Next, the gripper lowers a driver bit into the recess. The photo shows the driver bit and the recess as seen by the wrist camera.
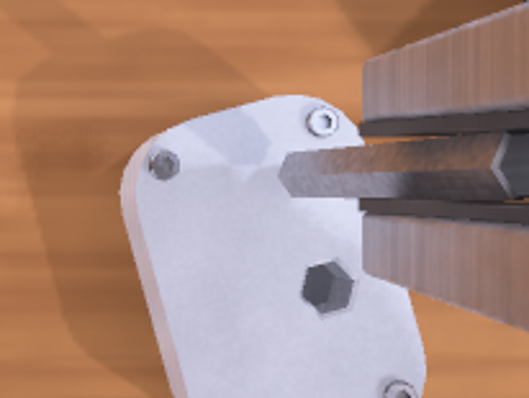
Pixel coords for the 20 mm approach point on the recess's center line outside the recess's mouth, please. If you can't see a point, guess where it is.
(386, 300)
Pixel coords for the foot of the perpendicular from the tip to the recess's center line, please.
(343, 291)
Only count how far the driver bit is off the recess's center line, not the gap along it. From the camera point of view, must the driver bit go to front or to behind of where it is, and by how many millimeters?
To behind, 7.0 mm
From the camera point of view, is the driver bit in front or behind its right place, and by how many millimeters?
In front, 7.0 mm
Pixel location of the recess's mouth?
(329, 287)
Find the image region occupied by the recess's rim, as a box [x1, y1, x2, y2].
[303, 261, 355, 314]
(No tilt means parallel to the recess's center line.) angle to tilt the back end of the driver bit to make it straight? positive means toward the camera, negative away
+6°
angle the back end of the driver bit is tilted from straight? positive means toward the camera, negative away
-6°
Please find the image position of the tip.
(300, 173)
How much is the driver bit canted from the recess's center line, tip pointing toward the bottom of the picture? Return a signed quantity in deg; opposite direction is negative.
-1
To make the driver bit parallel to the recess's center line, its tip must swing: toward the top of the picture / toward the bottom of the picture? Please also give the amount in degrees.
1 degree down
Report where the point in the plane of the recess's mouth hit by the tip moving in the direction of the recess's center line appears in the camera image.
(287, 175)
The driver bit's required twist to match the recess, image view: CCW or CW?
CCW
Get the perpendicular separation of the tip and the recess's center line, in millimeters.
17.5
